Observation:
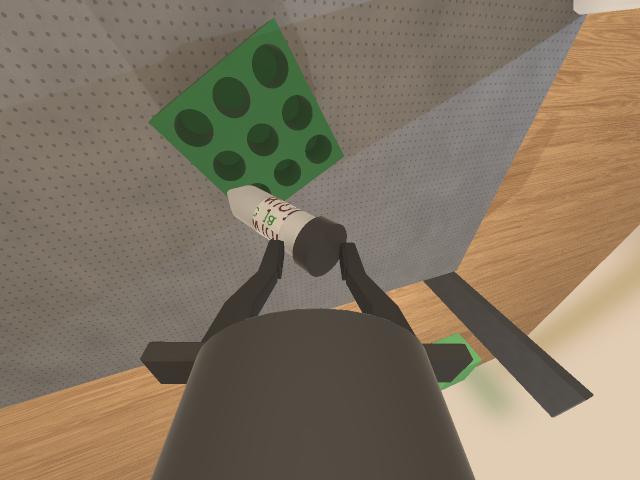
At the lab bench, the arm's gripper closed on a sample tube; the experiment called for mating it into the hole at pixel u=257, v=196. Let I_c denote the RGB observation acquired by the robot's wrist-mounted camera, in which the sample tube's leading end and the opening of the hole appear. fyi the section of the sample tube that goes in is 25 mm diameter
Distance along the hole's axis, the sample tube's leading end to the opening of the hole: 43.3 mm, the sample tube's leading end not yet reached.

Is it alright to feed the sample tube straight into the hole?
No. Tilt the sample tube's tail end 26 degrees left, pivoting on its leading end. Shift the sample tube 20 mm right and 27 mm away from the camera. Then slide it straight in.

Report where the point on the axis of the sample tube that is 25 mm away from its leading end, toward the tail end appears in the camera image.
(249, 204)

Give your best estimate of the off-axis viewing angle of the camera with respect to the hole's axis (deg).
26 degrees

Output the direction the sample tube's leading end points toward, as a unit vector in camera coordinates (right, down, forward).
[-0.72, -0.41, 0.56]

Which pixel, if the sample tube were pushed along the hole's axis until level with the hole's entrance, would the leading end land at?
(228, 172)
